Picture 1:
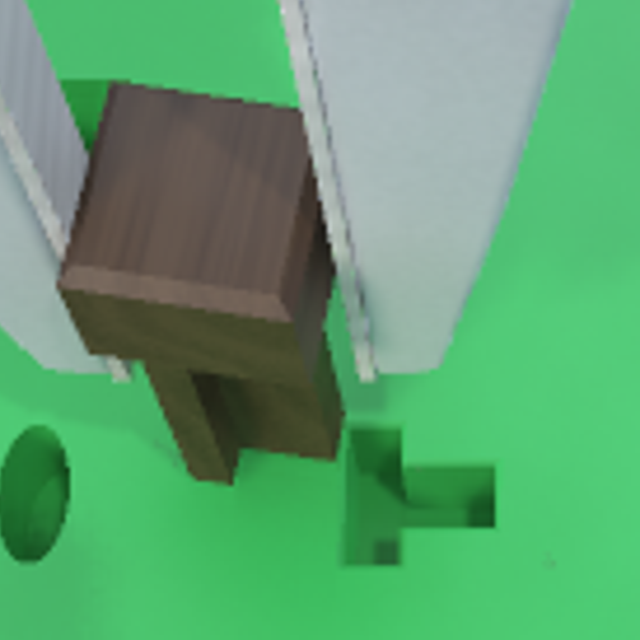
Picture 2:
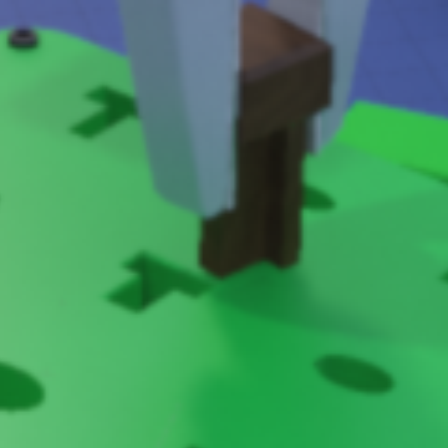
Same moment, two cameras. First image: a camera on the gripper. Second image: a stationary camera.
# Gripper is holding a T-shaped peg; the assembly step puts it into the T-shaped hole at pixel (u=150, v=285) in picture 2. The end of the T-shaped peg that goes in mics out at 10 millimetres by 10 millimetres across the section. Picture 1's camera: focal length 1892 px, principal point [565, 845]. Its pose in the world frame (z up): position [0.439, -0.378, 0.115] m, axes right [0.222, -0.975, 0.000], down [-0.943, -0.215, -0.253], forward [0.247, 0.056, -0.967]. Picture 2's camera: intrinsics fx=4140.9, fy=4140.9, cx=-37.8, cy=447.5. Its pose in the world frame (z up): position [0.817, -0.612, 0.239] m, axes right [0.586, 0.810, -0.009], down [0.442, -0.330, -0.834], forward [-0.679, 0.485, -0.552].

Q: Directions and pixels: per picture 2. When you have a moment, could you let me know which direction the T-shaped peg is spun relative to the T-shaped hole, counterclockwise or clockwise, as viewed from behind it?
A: Clockwise
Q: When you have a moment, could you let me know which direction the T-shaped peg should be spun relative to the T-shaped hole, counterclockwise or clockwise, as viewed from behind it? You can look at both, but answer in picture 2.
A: Counterclockwise
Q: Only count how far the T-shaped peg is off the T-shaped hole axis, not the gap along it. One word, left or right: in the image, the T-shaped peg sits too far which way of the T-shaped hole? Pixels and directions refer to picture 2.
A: right
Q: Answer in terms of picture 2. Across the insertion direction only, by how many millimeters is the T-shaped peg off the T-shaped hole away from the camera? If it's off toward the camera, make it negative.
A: +5.5 mm
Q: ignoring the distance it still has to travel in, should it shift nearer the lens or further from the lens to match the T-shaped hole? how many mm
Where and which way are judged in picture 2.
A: nearer the lens, 5.5 mm
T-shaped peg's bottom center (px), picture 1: [274, 430]
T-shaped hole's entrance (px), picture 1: [420, 493]
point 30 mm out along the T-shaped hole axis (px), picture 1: [381, 266]
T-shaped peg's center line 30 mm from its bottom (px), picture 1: [196, 189]
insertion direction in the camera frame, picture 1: [0.00, 0.25, 0.97]
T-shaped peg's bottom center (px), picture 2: [240, 262]
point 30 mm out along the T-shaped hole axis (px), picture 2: [154, 57]
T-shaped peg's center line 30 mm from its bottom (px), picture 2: [248, 35]
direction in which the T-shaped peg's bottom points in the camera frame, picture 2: [0.01, 0.83, 0.55]
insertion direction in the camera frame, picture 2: [0.01, 0.83, 0.55]
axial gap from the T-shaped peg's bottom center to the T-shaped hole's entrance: 0.1 mm
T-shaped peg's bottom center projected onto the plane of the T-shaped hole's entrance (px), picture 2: [240, 263]
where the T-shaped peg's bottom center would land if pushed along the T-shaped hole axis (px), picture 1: [274, 431]
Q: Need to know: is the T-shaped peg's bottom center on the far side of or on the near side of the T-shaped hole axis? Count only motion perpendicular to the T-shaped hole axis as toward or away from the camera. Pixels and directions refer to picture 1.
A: far side
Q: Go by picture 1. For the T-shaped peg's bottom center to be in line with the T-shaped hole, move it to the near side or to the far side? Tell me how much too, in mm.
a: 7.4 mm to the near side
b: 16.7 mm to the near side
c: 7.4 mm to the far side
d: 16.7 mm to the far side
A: a
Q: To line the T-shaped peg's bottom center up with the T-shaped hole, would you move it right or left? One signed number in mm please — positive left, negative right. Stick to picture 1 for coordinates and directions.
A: -9.2
